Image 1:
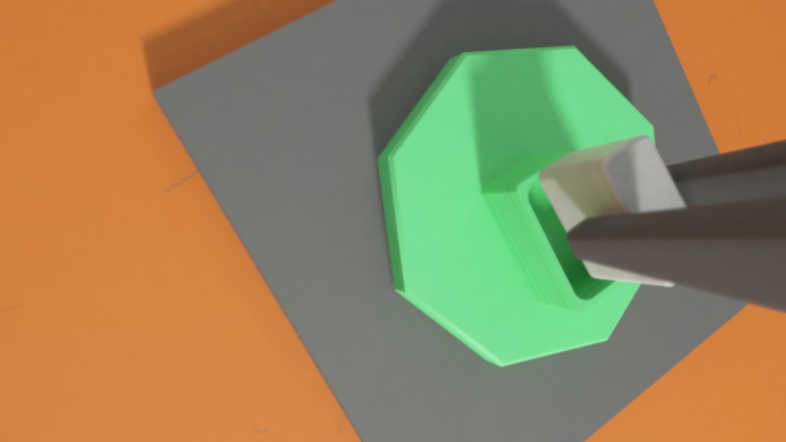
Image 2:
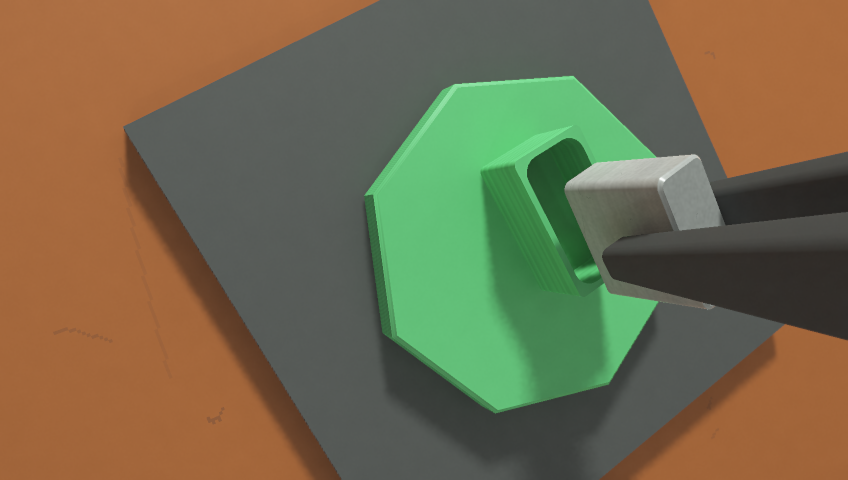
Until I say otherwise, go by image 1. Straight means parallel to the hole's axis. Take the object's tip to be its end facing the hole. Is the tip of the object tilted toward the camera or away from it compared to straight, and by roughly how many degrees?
Away from the camera, 6°

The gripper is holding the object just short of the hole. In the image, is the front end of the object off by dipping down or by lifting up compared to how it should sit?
down

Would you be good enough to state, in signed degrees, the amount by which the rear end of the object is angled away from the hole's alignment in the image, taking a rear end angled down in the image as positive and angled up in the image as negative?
-2°

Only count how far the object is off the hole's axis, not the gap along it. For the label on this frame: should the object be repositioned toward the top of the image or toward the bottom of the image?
Bottom

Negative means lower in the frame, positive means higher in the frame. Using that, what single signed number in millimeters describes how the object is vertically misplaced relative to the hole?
+3.5 mm

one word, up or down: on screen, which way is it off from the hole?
up

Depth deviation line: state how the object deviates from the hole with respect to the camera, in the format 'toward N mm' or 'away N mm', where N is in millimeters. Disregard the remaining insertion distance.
toward 2.2 mm
